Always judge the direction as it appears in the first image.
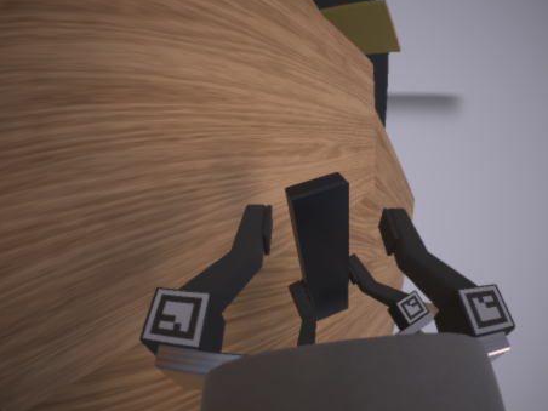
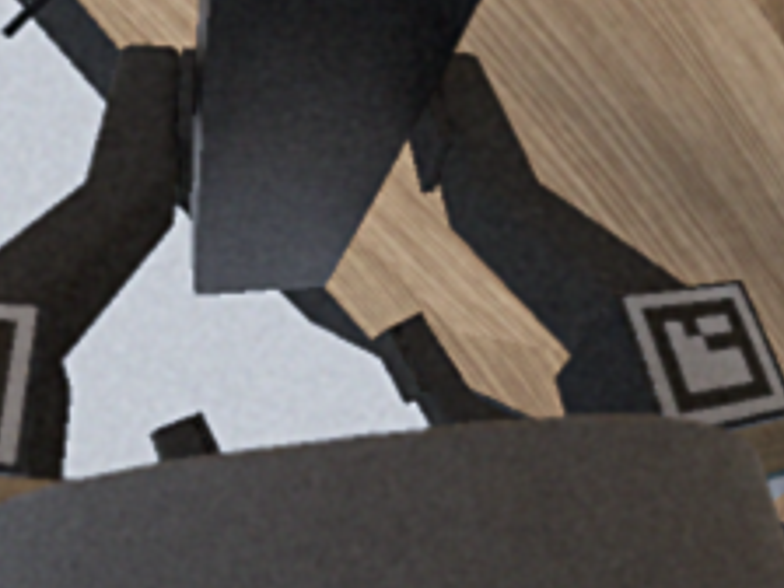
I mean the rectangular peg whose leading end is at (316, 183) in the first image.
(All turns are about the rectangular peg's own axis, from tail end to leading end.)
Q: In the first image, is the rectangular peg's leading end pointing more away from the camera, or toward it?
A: Toward
